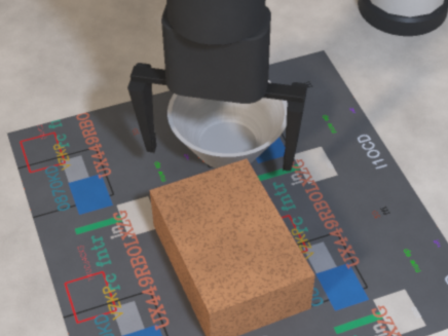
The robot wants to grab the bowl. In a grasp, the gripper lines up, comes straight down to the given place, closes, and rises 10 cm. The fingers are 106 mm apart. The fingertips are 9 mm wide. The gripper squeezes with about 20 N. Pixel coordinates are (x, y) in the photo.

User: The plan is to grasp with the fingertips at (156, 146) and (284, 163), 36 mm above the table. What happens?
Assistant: It slips out as the fingers close.
